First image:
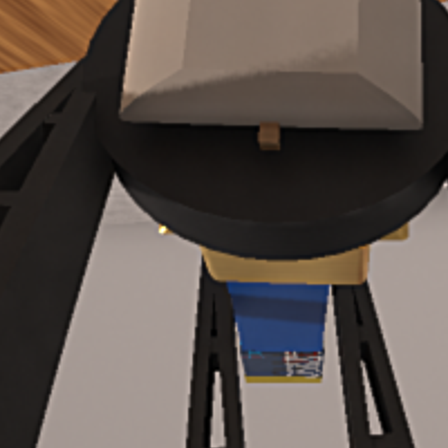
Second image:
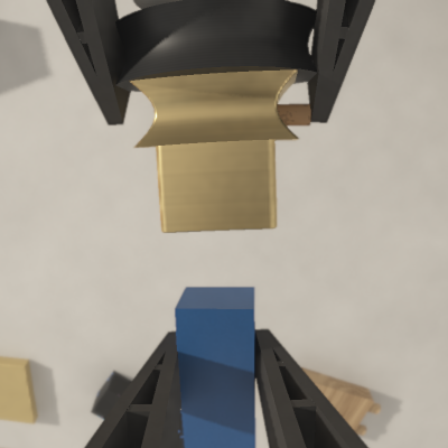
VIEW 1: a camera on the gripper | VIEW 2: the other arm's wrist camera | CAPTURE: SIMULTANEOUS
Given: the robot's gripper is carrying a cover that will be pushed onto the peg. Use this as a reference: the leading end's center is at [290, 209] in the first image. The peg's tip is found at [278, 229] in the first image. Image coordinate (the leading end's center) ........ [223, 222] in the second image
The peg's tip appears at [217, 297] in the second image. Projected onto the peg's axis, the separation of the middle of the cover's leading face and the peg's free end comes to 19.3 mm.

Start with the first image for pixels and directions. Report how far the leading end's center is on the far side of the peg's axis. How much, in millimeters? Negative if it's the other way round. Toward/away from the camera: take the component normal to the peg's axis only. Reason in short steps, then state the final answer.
The first image: leading end at [290, 209], peg at [278, 229]
The second image: leading end at [223, 222], peg at [217, 297]
Let g be the gap along the axis, d the offset away from the first image's camera, and s the offset to the right in the first image
s ≈ 2.1 mm
In the first image it looks 3.1 mm out along the axis: 0.33 g + 0.95 d - 0.02 s = 3.1
In the second image it looks 17.5 mm out along the axis: 0.96 g + 0.29 d - 0.02 s = 17.5
Solving: g = 19.3 mm, d = -3.4 mm
Answer: -3.4
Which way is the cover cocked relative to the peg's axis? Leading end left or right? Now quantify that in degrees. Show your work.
Leading end at [290, 209]
50 mm back along its center line: [275, 61]
If it were straight, that would be at [291, 62]
The difference has a component of 16.0 px left
At about 8.51 px/mm, that's 16.0 / 8.51 = 1.9 mm
Its back end leans asin(1.9 / 50) = 2° that way, so its leading end points right
Answer: Right, 2°
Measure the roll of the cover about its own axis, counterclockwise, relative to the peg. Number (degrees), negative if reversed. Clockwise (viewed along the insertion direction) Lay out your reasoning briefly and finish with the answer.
Across its leading end, its midline runs from [213, 207] to [368, 211]
Matched to the peg, that would run from [213, 209] to [368, 209]
So it's rolled about 2° clockwise
Answer: -2
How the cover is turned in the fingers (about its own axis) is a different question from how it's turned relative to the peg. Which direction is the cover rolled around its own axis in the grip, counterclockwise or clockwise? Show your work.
Across its leading end, its midline runs from [213, 207] to [368, 211]
Square in the fingers, that would run from [213, 211] to [368, 207]
So it's rolled about 3° clockwise
Answer: Clockwise
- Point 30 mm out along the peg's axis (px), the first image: [276, 165]
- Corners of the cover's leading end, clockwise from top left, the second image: [159, 233], [181, 217], [277, 213], [277, 229]
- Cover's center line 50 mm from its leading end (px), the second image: [215, 11]
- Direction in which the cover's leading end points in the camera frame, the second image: [0.03, 0.95, 0.30]
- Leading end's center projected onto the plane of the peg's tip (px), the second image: [225, 301]
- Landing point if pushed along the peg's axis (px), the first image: [290, 246]
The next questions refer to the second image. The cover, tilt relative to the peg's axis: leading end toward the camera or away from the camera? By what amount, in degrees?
0°
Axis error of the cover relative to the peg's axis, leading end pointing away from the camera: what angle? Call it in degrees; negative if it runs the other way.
0
